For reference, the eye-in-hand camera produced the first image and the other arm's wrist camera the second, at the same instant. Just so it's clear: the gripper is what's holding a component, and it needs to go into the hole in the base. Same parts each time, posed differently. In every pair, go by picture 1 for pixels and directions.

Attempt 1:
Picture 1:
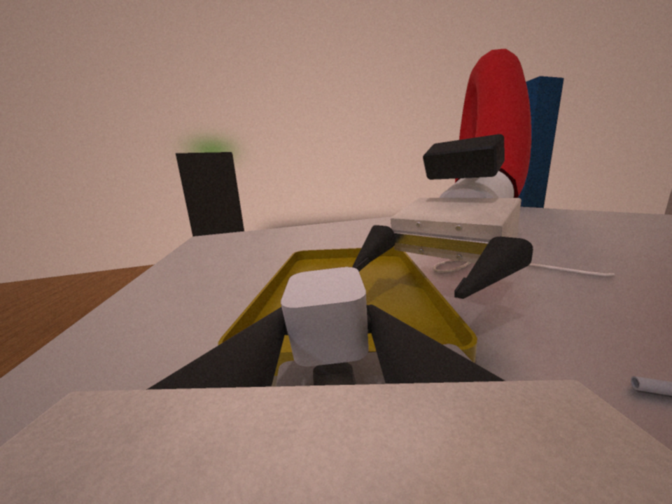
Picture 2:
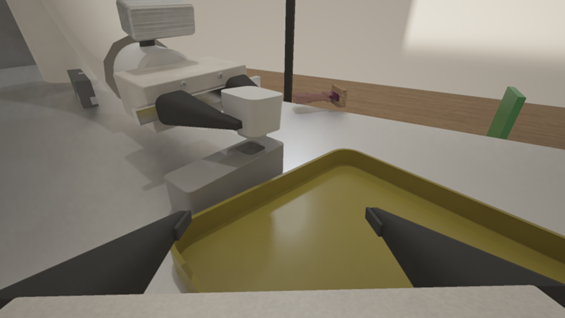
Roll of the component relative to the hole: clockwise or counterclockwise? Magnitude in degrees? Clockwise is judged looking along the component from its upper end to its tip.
Clockwise, 4 degrees
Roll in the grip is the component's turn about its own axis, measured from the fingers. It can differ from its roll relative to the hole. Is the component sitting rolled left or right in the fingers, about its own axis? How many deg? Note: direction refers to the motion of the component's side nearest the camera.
0 degrees
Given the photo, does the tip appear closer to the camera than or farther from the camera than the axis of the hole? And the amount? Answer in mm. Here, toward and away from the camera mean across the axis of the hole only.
Farther, 3.2 mm
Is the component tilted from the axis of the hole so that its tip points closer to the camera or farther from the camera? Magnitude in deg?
Farther, 1 degree
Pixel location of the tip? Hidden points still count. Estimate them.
(332, 348)
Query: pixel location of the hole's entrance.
(333, 377)
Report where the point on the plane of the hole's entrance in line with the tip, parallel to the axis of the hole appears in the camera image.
(333, 372)

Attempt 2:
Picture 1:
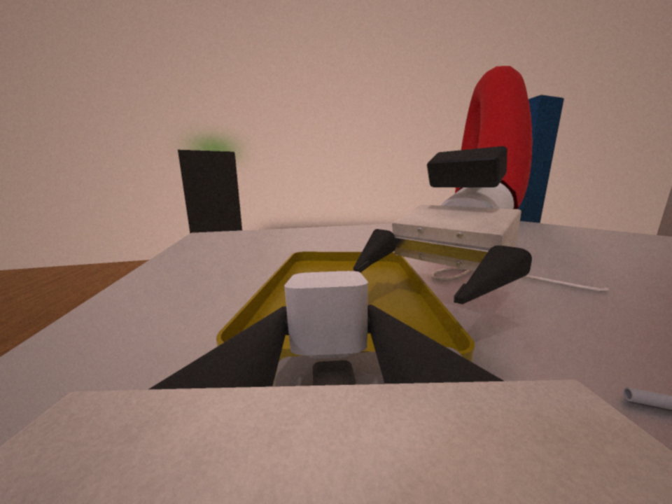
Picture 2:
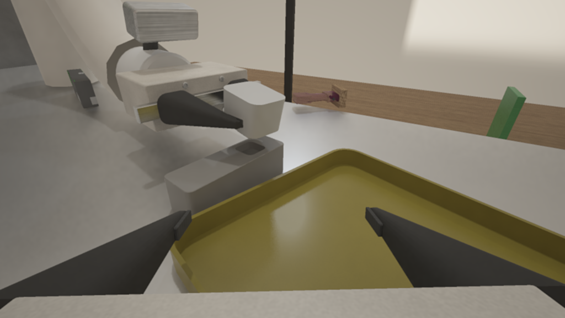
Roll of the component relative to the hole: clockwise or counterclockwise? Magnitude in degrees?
Clockwise, 4 degrees
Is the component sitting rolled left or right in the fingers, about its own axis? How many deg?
0 degrees
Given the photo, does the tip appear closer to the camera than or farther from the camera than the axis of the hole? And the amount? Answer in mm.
Closer, 0.5 mm
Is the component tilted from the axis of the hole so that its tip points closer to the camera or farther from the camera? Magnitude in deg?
Closer, 9 degrees
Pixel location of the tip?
(329, 348)
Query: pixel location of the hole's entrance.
(333, 373)
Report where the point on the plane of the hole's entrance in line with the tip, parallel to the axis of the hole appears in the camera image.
(329, 374)

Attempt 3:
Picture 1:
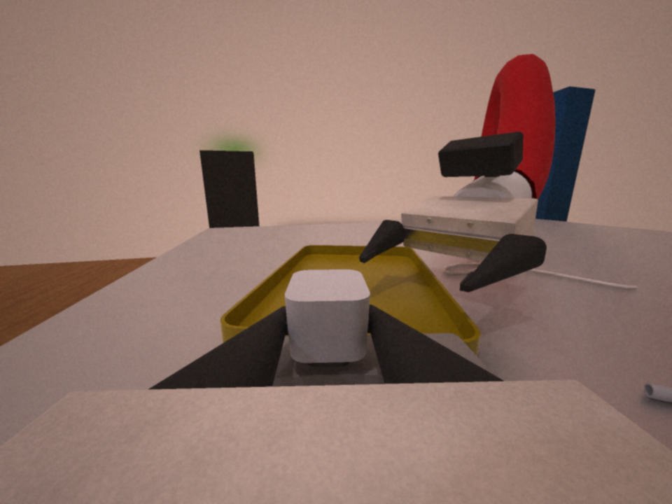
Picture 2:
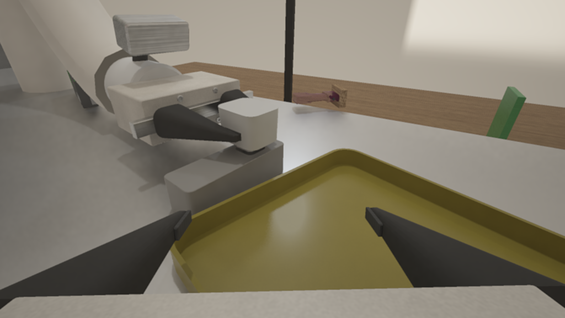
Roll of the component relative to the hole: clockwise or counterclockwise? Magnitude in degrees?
0 degrees
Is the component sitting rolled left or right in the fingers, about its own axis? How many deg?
0 degrees
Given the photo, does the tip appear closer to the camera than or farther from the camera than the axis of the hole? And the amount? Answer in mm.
0.0 mm
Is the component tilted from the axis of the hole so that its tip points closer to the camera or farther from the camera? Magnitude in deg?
0 degrees
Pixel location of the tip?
(328, 348)
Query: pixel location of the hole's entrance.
(328, 353)
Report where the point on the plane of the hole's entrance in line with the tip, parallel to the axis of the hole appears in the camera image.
(328, 353)
